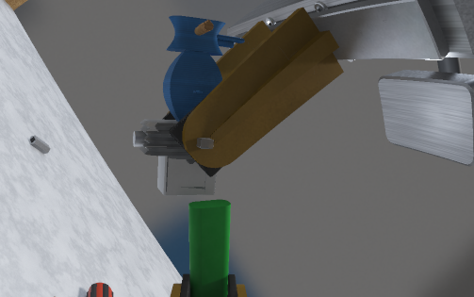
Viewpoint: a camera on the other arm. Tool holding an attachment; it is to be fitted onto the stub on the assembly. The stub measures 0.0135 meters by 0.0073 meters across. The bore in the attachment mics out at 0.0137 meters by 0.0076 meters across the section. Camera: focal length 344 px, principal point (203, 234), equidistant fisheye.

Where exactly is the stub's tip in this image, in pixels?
(209, 203)
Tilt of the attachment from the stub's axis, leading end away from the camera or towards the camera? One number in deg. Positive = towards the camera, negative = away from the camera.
1
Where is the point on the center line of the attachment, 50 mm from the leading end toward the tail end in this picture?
(195, 47)
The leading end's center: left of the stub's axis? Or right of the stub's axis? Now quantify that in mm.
left, 8.2 mm
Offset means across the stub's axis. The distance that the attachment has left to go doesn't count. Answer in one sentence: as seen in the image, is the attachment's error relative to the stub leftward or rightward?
Its error is leftward.
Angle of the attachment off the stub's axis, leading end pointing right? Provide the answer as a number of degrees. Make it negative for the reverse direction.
-4
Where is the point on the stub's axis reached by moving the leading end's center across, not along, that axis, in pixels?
(209, 201)
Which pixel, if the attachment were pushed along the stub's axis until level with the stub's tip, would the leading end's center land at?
(185, 193)
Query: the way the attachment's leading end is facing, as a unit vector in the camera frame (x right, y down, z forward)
[-0.08, 0.92, 0.38]
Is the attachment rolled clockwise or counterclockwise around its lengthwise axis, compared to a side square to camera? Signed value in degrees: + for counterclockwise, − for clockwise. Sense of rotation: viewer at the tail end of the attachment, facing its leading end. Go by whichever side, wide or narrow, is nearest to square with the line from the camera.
17
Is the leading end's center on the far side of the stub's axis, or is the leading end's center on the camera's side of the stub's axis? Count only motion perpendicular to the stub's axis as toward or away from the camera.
far side
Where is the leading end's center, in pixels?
(185, 191)
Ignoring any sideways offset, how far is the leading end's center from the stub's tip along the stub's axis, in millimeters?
0.8 mm
